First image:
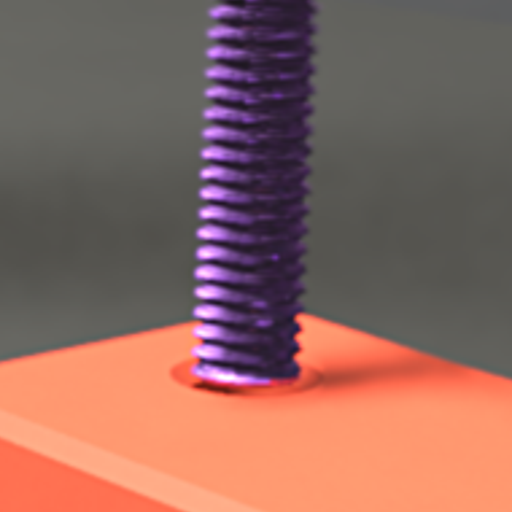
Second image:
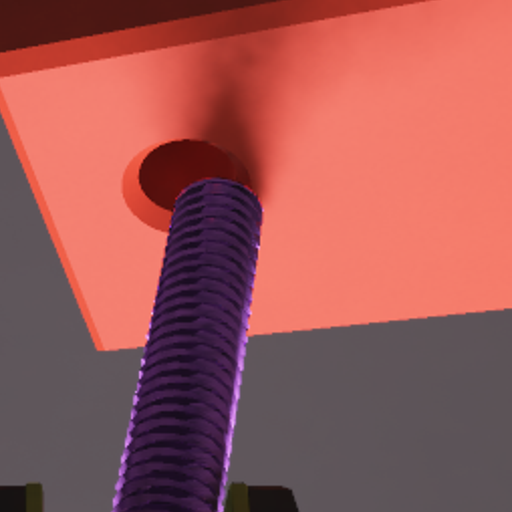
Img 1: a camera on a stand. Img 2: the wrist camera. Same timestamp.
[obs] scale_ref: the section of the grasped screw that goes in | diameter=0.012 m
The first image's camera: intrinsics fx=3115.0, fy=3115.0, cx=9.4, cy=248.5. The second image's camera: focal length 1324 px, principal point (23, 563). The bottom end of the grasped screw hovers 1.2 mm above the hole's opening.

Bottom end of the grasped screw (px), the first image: (246, 377)
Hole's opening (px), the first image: (246, 374)
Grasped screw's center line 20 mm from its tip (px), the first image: (256, 191)
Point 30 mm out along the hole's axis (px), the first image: (254, 102)
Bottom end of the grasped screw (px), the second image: (218, 210)
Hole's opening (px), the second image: (186, 188)
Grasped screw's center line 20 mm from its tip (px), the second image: (199, 322)
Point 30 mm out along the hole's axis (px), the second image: (167, 371)
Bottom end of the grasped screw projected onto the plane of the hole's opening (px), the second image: (219, 204)
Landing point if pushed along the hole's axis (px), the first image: (246, 387)
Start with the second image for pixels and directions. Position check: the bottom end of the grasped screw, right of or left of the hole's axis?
Right
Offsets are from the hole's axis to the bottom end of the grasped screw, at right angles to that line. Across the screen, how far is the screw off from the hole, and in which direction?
4.4 mm to the right
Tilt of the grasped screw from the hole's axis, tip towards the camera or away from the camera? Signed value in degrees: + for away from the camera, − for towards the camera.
3
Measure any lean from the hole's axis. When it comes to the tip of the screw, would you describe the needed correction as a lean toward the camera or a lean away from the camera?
Toward
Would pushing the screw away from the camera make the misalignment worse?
Yes
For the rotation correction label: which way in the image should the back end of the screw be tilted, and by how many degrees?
Right, 4°
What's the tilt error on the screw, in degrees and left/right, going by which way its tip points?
4° right
